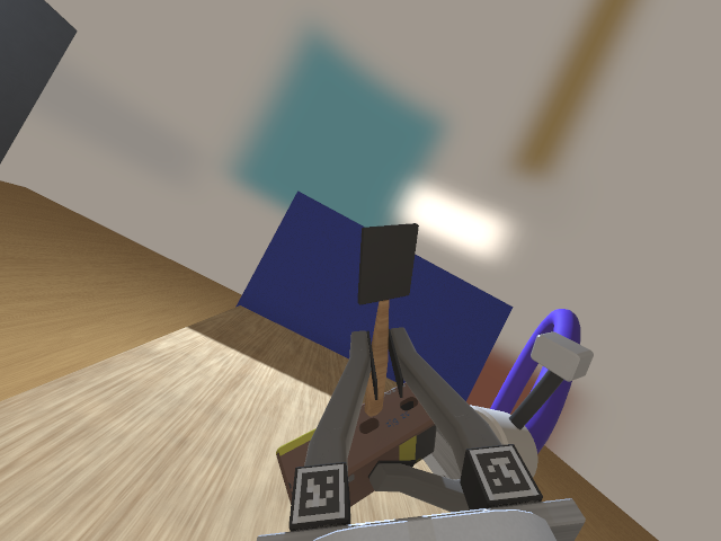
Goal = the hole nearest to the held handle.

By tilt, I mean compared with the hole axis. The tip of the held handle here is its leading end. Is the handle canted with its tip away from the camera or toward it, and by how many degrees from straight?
Tip toward the camera, 4°
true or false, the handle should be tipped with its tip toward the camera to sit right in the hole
false
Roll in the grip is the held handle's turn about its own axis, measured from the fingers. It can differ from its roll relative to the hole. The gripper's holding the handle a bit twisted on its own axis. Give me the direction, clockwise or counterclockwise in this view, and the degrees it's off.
Counterclockwise, 21°
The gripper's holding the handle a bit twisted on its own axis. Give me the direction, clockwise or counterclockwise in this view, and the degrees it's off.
Counterclockwise, 21°
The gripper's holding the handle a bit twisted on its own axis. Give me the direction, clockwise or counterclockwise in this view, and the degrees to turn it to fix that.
Clockwise, 21°
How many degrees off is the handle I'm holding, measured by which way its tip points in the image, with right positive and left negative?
-6°
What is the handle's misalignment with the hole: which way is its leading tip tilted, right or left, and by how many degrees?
Left, 6 degrees
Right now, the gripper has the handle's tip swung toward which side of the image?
Left
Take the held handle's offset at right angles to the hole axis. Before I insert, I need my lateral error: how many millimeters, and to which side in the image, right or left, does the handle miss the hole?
3 mm, right
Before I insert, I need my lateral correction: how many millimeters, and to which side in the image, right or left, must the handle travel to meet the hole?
3 mm, left
